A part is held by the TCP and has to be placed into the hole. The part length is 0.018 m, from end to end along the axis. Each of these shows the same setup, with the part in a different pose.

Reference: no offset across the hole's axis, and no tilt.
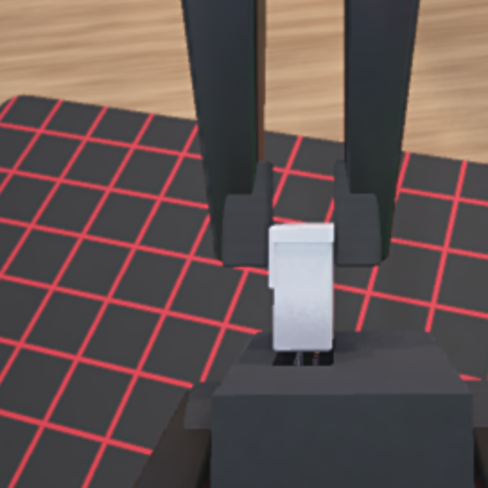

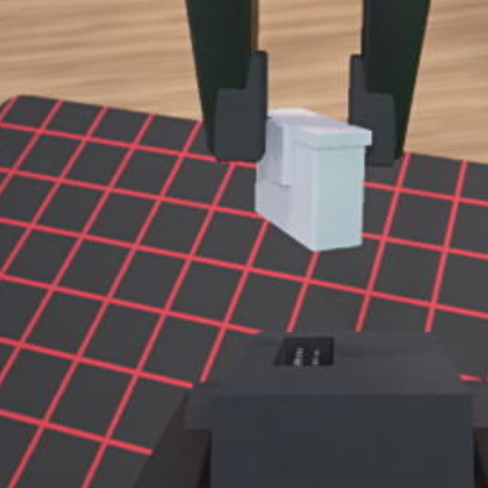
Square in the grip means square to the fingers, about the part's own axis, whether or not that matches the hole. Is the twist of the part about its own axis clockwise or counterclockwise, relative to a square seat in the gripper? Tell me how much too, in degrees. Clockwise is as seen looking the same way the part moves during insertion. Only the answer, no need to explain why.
counterclockwise, 28°
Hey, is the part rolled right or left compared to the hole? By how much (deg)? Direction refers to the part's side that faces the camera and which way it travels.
right, 28°
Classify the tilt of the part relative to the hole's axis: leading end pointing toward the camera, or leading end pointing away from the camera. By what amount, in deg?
away, 15°
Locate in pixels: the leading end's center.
(305, 227)
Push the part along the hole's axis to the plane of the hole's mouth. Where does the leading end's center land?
(305, 350)

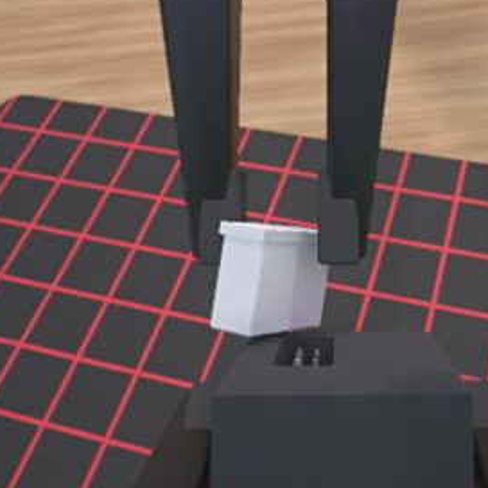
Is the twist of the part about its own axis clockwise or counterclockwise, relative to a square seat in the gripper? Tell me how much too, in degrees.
clockwise, 28°
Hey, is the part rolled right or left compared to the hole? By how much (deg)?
left, 28°
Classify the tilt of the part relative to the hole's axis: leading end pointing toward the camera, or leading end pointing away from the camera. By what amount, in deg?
away, 1°
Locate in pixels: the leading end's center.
(268, 326)
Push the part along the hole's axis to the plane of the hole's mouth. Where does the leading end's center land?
(268, 334)

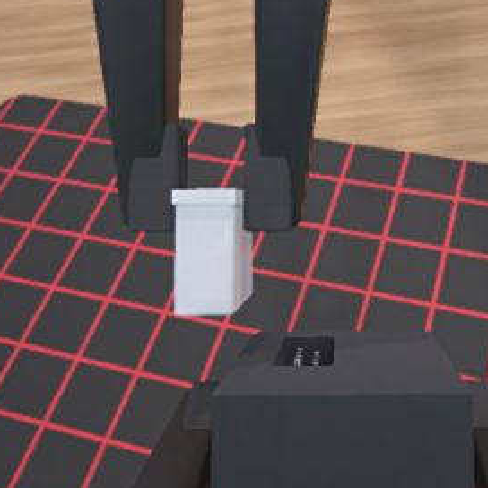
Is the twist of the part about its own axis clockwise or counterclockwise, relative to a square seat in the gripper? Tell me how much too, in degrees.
0°
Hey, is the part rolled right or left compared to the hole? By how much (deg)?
0°
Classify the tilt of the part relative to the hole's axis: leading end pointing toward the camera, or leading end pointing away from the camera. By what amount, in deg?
0°
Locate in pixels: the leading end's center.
(216, 304)
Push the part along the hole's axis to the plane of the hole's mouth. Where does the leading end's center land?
(216, 354)

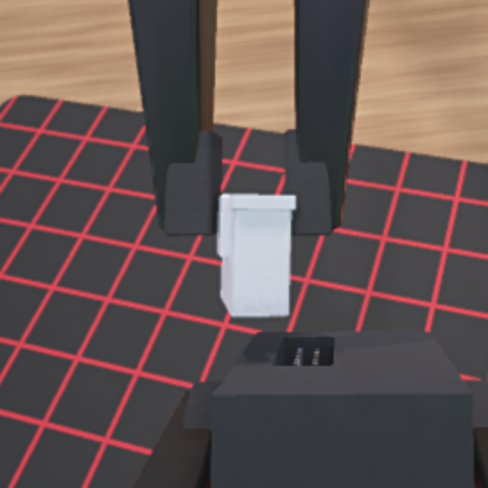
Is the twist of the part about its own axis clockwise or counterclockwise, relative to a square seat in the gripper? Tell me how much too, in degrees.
counterclockwise, 15°
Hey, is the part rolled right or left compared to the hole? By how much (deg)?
right, 13°
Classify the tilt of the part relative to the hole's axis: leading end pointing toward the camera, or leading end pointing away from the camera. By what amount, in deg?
0°
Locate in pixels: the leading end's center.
(251, 306)
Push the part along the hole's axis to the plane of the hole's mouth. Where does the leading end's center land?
(251, 350)

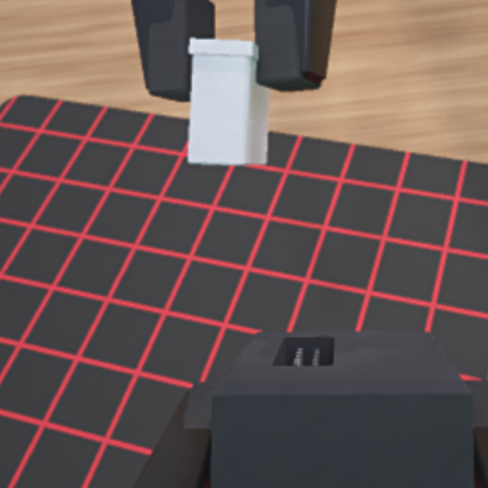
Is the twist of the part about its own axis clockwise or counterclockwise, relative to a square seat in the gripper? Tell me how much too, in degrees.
counterclockwise, 20°
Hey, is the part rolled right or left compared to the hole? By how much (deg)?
left, 2°
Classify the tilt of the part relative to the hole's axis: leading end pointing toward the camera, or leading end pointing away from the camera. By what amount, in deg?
away, 3°
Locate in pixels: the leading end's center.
(230, 163)
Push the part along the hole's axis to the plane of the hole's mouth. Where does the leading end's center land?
(228, 355)

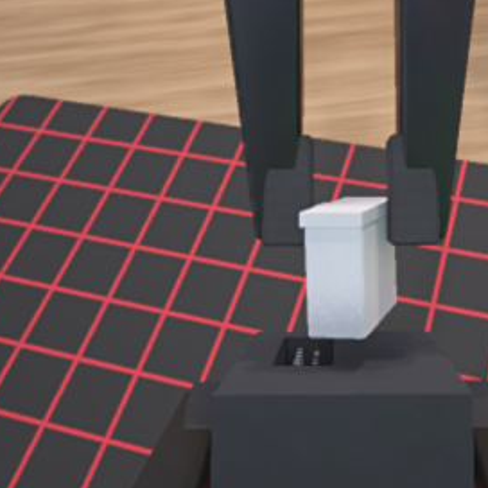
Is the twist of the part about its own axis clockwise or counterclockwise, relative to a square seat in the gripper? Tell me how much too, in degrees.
clockwise, 15°
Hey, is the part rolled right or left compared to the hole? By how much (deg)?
left, 15°
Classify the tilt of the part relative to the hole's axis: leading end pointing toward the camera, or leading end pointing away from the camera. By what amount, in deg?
away, 5°
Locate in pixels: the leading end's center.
(356, 319)
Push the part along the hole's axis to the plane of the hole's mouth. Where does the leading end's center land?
(356, 355)

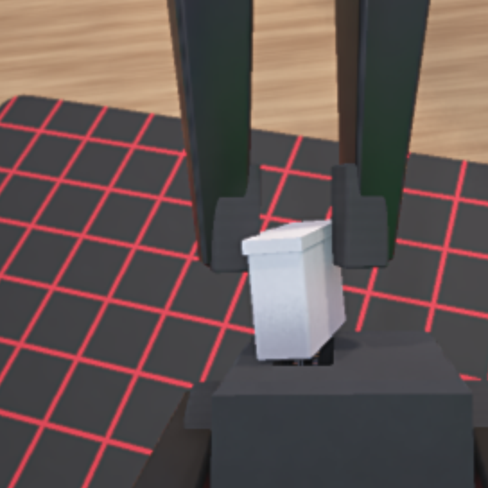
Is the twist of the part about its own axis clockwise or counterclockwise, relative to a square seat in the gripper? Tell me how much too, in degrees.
clockwise, 28°
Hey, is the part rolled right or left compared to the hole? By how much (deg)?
left, 13°
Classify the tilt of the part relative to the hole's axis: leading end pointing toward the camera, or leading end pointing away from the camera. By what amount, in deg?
away, 3°
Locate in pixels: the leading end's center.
(305, 339)
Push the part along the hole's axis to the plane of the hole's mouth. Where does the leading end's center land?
(305, 350)
